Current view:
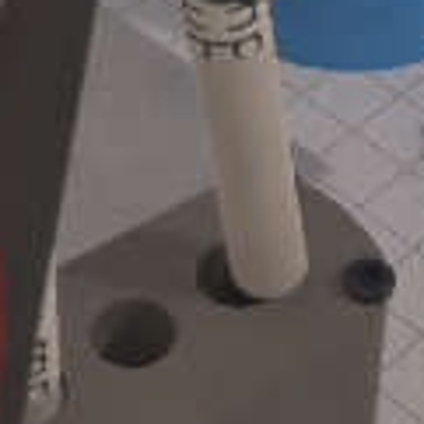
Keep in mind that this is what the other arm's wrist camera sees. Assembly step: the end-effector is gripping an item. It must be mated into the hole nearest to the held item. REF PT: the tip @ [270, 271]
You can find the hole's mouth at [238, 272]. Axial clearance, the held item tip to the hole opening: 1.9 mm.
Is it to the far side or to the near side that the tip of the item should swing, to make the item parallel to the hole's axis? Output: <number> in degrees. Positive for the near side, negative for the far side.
-1

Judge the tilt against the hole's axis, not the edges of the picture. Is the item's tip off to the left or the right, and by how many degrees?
The right, 8°

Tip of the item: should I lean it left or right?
Left.

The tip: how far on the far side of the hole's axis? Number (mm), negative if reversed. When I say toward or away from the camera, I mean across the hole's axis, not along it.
-1.4

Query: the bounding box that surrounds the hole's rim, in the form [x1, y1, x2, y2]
[196, 240, 280, 305]

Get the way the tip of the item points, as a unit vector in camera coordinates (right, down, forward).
[0.12, 0.80, 0.59]

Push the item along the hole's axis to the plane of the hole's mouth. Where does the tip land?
[269, 281]

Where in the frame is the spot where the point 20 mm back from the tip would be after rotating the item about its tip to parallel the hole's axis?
[274, 161]
